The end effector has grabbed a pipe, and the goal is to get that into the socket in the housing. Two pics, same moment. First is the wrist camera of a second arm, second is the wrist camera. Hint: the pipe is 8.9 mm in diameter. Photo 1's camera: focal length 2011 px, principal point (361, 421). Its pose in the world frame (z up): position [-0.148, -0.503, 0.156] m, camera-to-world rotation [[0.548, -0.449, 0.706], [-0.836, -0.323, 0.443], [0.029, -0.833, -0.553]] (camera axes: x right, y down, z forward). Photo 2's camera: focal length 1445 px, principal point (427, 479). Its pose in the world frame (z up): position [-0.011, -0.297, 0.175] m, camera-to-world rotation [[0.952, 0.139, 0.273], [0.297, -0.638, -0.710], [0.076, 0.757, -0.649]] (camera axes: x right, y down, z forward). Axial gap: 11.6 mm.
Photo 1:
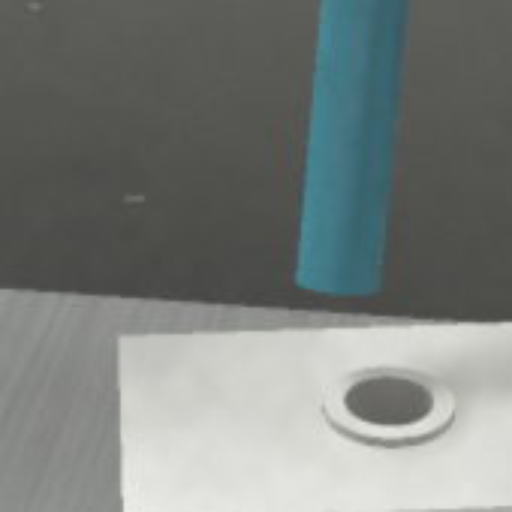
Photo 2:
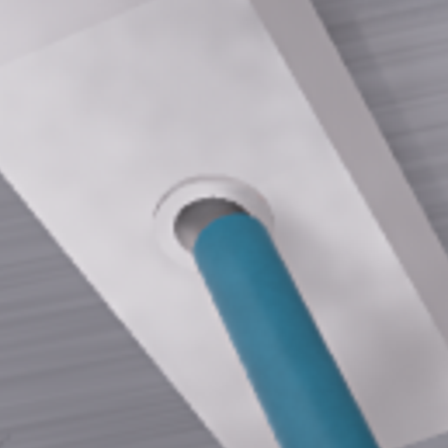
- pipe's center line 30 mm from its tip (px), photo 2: (320, 428)
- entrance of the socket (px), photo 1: (389, 401)
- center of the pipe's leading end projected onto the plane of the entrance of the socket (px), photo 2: (232, 182)
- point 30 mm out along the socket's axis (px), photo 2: (209, 411)
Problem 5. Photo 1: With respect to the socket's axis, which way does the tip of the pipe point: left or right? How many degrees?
left, 4 deg
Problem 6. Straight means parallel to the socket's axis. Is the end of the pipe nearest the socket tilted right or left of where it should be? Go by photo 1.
left
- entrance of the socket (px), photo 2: (214, 229)
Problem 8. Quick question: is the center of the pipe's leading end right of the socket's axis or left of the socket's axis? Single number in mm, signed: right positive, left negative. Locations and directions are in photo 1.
-6
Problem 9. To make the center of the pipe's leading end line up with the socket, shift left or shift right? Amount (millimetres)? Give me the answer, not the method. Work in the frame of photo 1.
right, 6 mm
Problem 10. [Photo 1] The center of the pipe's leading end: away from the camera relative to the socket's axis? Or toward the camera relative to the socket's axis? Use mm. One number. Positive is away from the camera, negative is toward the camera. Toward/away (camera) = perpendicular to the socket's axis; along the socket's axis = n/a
5
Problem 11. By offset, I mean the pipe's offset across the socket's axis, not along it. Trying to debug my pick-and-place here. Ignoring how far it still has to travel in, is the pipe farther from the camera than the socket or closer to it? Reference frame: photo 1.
Farther
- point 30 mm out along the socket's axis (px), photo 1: (400, 148)
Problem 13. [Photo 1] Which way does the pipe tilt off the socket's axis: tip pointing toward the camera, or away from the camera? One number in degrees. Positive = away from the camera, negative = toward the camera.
-17
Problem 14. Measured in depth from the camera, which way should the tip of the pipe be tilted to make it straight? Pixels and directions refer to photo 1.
Away from the camera
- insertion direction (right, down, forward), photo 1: [-0.03, 0.83, 0.55]
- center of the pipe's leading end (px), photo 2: (231, 246)
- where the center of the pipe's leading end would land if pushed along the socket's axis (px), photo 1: (335, 376)
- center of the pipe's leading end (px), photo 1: (337, 285)
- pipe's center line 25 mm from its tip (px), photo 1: (360, 49)
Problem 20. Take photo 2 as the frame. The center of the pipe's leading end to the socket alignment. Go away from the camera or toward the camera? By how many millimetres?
away, 7 mm
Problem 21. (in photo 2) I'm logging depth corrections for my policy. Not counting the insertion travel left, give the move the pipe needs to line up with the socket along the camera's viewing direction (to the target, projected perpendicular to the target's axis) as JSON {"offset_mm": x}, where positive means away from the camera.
{"offset_mm": 7}
